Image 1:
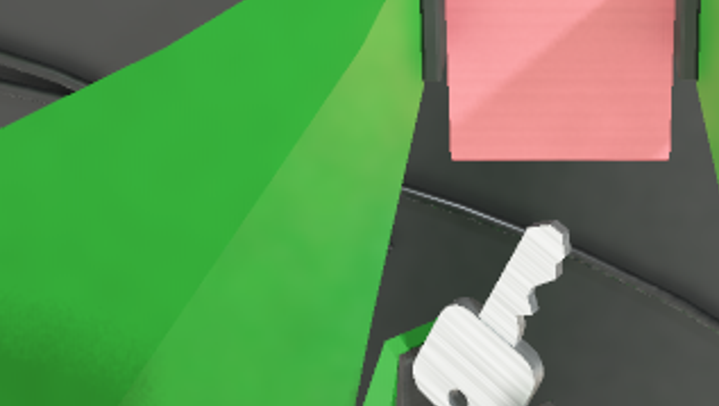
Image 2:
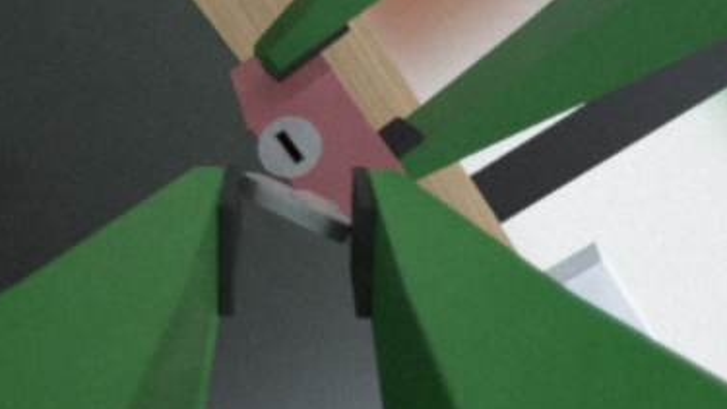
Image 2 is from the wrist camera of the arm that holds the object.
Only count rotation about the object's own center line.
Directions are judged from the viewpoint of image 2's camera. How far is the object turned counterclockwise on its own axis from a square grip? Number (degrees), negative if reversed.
-25
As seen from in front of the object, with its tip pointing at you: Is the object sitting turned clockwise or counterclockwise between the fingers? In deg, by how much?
25° counterclockwise
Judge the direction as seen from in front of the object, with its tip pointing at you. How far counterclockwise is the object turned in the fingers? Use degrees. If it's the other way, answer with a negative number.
25
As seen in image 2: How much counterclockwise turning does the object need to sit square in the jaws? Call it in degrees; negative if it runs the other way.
25
